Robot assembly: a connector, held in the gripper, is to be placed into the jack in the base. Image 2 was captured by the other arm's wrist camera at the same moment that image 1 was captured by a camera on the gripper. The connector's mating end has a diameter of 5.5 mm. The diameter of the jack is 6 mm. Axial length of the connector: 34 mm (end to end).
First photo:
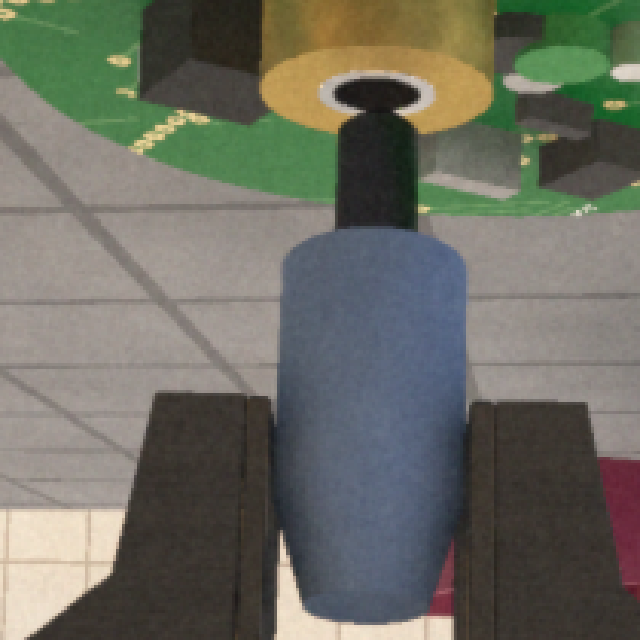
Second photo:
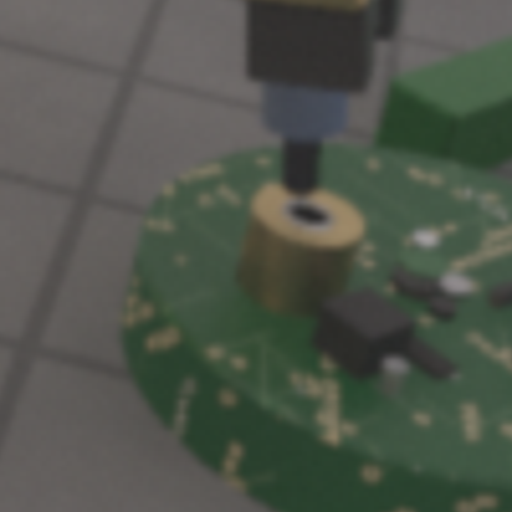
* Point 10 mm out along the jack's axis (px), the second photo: (324, 154)
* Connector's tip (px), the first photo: (378, 124)
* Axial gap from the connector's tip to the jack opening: 3 mm
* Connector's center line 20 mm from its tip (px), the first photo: (371, 398)
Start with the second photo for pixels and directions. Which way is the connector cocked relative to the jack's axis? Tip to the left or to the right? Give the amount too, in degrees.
Right, 11 deg
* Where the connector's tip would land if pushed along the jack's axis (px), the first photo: (379, 82)
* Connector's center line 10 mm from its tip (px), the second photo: (302, 128)
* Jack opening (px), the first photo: (376, 94)
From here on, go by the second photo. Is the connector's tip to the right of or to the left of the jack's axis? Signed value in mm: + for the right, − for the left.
-2
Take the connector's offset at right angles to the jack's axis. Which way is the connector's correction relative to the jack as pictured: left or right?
Right
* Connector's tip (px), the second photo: (300, 192)
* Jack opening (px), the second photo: (308, 214)
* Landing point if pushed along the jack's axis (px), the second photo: (295, 209)
